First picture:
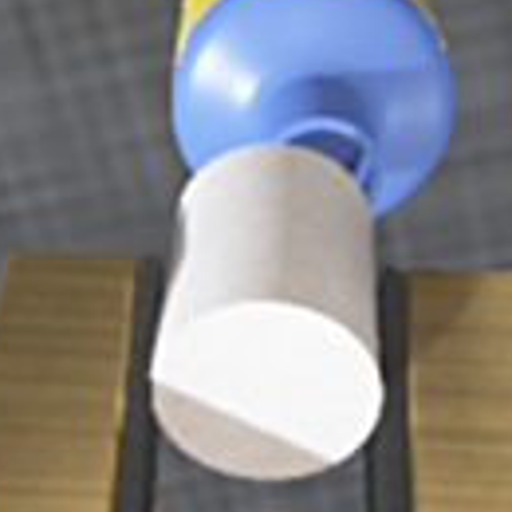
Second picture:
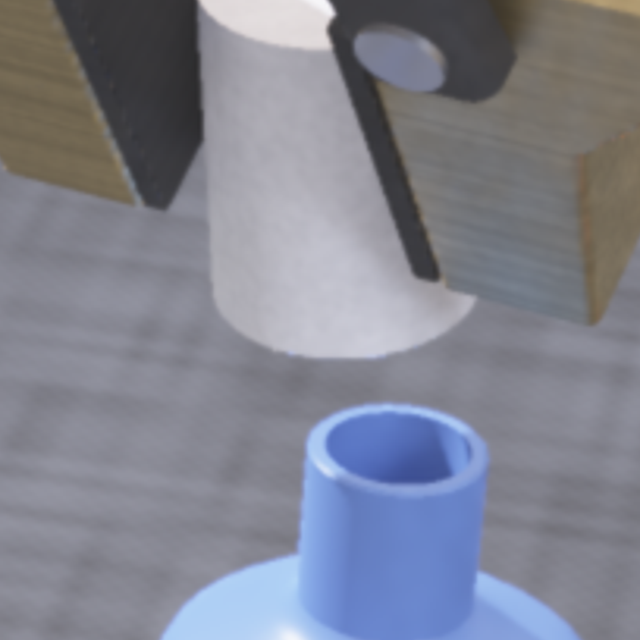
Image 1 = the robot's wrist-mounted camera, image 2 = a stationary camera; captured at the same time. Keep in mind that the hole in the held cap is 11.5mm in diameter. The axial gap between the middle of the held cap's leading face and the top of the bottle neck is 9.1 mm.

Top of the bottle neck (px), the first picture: (320, 175)
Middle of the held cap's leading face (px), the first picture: (274, 225)
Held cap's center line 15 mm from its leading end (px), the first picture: (267, 350)
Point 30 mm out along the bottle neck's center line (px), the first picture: (343, 375)
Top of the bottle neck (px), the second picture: (398, 447)
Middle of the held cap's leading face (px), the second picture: (345, 288)
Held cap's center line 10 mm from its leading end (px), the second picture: (340, 133)
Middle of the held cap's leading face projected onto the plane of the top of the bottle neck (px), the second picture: (334, 430)
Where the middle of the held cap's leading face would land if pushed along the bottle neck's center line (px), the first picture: (272, 175)
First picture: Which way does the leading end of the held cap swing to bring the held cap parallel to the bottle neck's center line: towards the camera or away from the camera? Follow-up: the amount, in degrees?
Away, 7°
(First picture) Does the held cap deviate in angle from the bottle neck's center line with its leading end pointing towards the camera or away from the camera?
Towards
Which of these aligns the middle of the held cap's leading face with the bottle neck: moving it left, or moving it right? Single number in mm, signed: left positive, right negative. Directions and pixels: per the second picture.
-4
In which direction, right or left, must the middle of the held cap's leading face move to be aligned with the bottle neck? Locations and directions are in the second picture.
Right
